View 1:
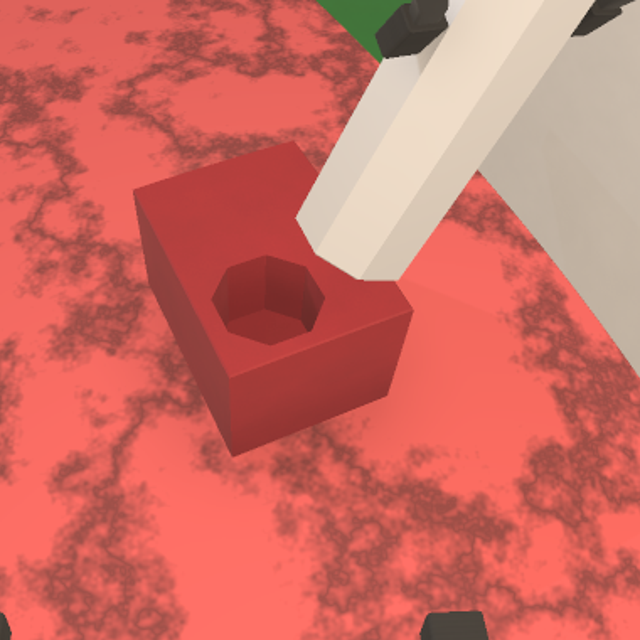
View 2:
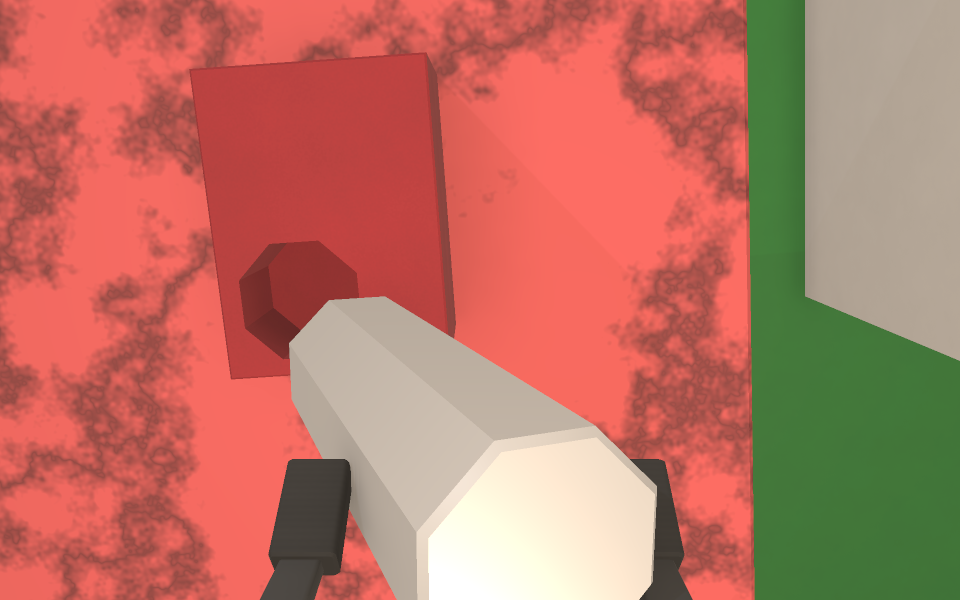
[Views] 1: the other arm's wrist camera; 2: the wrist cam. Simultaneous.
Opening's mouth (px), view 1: x=268, y=298
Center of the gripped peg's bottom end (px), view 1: x=352, y=239
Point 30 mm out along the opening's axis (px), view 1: x=270, y=242
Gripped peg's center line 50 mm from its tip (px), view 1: x=429, y=116
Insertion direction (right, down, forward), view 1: [0.03, 0.43, 0.90]
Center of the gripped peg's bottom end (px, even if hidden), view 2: x=358, y=363
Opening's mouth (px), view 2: x=300, y=300
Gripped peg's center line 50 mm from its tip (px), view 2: x=412, y=421
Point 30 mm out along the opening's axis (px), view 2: x=275, y=320
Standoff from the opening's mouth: 34.4 mm
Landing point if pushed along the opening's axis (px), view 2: x=375, y=334
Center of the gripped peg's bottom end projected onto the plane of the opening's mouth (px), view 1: x=341, y=304
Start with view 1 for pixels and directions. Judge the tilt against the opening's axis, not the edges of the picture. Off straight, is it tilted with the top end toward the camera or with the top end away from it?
Top away
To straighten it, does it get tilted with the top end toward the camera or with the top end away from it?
Top toward
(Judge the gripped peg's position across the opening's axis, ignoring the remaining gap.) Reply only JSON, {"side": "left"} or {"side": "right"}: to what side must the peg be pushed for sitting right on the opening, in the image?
{"side": "left"}
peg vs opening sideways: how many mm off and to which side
25.6 mm, right
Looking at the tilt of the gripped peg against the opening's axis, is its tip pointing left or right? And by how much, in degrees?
Left, 19.5°
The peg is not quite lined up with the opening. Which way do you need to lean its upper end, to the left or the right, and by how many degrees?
To the left, 19.5°
